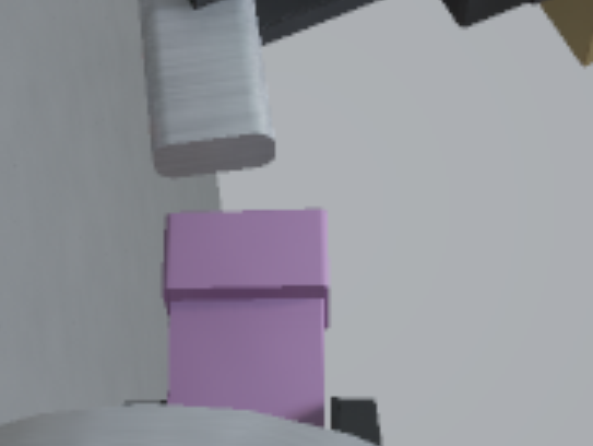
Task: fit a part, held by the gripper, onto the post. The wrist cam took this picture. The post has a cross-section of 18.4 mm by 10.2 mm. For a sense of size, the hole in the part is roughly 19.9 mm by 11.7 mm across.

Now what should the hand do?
Swing the part's tail end 6.9° to the right and 2.5° further from the camera, pivoting on its leading end. Shift the part 3.6 mm to the left and 0.8 mm further from the camera. Then guide it straight on.
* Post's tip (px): (214, 156)
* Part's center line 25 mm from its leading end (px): (247, 399)
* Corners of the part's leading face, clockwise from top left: (164, 211), (327, 207), (327, 256), (176, 259)
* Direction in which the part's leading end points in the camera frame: [0.00, -0.86, 0.50]
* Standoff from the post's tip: 14.1 mm
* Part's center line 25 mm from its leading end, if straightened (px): (270, 400)
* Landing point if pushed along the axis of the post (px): (238, 150)
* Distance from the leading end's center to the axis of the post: 3.7 mm
